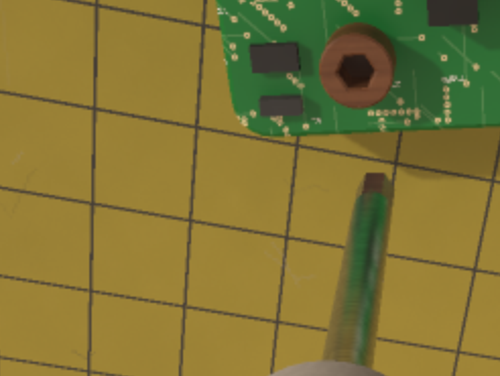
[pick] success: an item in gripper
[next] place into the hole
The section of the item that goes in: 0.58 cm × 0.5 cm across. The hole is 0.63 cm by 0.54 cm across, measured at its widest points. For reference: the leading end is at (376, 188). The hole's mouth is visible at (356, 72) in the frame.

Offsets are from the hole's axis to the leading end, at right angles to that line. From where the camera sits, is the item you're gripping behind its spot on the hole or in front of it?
Behind

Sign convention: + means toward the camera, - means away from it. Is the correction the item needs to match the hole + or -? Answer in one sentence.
The correction is +.

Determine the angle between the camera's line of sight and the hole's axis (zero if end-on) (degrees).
16

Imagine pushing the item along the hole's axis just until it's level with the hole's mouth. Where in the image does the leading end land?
(386, 136)

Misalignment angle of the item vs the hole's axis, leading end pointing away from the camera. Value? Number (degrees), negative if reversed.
1

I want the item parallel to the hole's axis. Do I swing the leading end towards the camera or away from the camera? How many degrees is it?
1 degree towards

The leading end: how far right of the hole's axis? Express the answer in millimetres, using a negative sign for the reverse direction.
7.4

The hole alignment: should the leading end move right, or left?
Left

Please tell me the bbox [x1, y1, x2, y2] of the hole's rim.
[338, 55, 374, 89]

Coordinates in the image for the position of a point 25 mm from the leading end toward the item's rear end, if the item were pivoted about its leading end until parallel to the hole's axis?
(363, 253)

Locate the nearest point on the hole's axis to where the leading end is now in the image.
(342, 118)

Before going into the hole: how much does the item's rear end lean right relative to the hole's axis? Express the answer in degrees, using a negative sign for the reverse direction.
0
